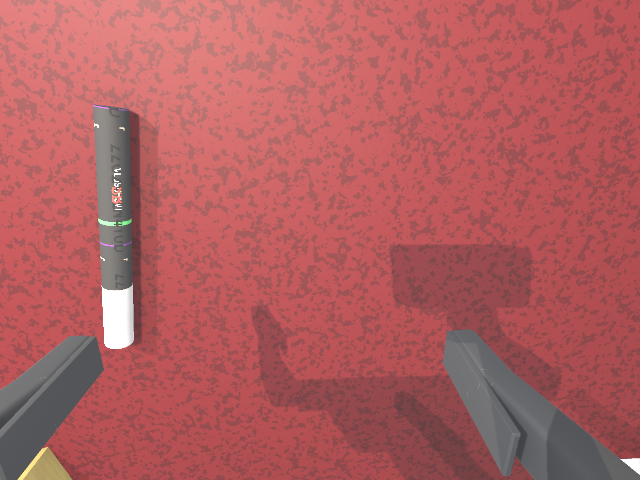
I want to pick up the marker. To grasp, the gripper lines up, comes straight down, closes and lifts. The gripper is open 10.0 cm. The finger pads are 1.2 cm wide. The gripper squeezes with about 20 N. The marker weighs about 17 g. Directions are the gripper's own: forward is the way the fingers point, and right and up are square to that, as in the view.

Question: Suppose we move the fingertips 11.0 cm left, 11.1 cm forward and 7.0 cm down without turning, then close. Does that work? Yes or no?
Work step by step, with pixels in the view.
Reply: Open fingertips: (40, 339) and (200, 336)
Their height above the table: 0.6 cm
Way in: clear.
The fingers overlap it by 1.0 cm from their tips.
Width at the pads: 1.6 cm
Once gripped, the pads press on it about 5° from head-on.
Weight: about 17 g
Center of mass: (116, 237), 6.7 cm horizontally from the middle of where it's gripped
The pads can hold that.
Answer: Yes

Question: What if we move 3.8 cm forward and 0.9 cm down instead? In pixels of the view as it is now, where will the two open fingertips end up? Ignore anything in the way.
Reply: (156, 310) and (408, 307)

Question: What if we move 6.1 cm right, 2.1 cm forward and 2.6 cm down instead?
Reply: (311, 373) and (574, 368)

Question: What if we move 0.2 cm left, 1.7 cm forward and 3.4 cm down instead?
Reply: (139, 402) and (412, 396)

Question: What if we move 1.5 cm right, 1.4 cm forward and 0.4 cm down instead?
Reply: (173, 336) and (471, 331)

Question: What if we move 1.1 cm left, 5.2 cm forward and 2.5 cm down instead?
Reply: (149, 327) and (373, 324)

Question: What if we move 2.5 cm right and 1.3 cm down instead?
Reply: (194, 387) and (519, 380)

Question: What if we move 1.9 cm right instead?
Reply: (167, 351) and (506, 345)
